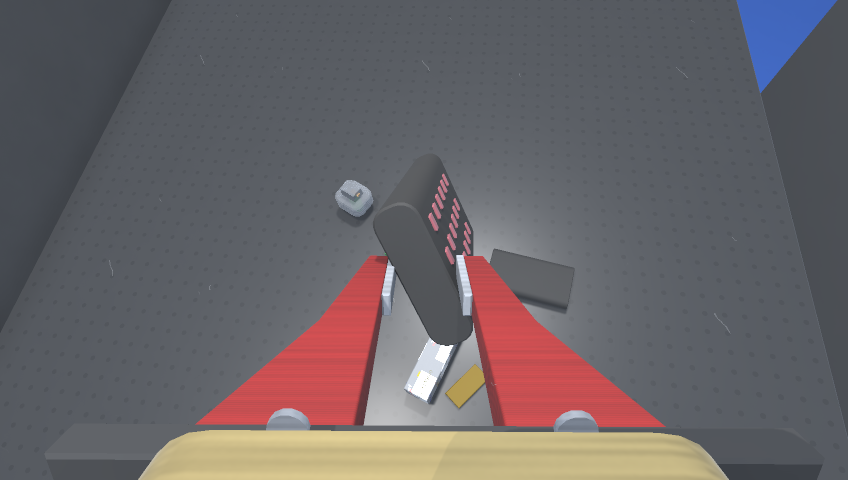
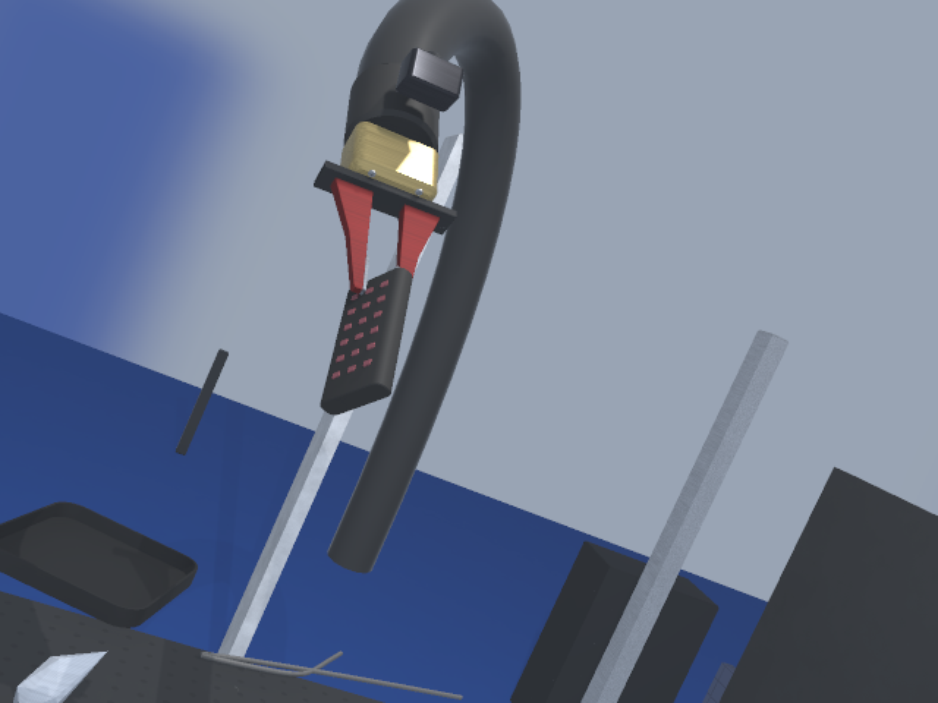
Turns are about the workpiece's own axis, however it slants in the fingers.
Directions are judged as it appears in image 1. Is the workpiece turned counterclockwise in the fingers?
Yes
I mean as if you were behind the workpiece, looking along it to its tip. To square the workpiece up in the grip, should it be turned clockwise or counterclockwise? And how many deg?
Clockwise, 26 degrees
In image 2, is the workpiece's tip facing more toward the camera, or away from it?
Toward
